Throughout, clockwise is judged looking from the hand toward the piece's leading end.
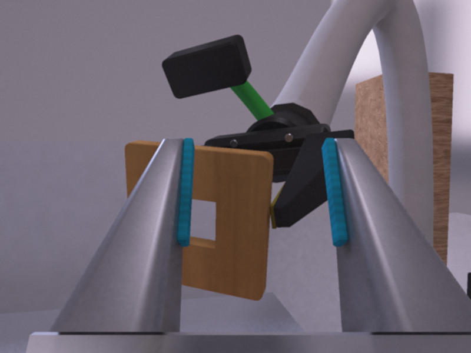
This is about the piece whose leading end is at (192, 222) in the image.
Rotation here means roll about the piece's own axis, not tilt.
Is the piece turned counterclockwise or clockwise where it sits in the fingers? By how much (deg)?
11 degrees counterclockwise
